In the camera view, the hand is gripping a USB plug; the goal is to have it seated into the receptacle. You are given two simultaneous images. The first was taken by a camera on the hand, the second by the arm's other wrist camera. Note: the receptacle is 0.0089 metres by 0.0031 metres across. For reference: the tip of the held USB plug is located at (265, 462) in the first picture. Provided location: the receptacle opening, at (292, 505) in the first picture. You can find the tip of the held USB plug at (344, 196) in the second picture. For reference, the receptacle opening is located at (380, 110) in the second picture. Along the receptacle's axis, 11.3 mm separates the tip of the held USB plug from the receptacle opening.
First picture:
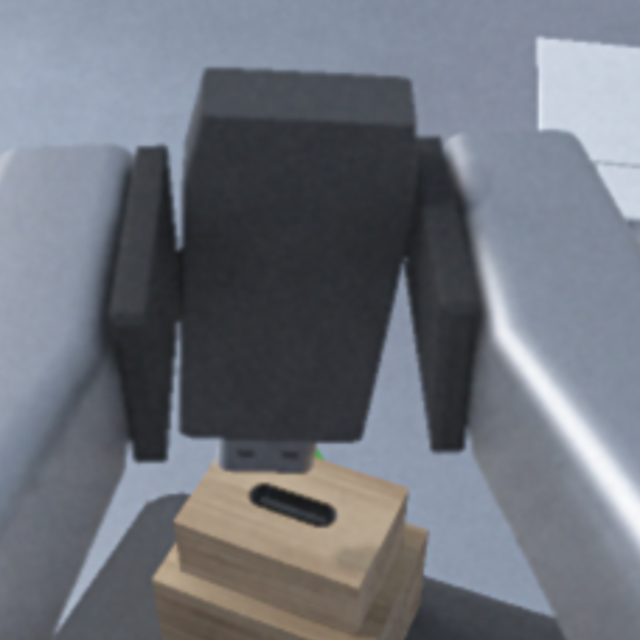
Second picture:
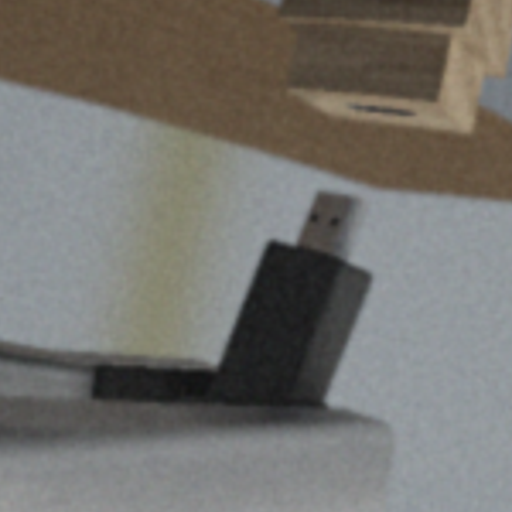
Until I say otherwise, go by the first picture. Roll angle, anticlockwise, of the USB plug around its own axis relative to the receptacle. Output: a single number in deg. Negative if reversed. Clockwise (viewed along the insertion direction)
25
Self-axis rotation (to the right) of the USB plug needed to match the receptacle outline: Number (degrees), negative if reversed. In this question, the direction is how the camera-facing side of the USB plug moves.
-25
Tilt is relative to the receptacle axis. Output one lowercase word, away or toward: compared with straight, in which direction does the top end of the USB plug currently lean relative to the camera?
toward
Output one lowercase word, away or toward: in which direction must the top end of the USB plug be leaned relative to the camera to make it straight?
away
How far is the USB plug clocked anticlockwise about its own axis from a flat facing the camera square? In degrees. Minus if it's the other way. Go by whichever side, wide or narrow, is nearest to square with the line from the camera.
6
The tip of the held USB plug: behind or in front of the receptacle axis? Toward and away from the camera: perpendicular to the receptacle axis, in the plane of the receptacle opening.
in front
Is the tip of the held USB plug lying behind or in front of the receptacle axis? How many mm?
4.3 mm in front
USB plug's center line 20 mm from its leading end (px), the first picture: (282, 315)
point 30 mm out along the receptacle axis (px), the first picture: (290, 257)
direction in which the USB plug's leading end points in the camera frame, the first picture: [-0.08, 0.66, 0.75]
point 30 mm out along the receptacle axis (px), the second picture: (326, 362)
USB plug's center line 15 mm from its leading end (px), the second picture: (292, 323)
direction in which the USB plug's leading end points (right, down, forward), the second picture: [0.37, -0.92, -0.10]
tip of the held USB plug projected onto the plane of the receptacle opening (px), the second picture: (365, 98)
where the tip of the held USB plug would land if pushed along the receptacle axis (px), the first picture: (268, 542)
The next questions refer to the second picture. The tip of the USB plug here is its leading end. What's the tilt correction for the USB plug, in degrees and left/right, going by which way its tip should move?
10° left
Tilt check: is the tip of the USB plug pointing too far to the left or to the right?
right
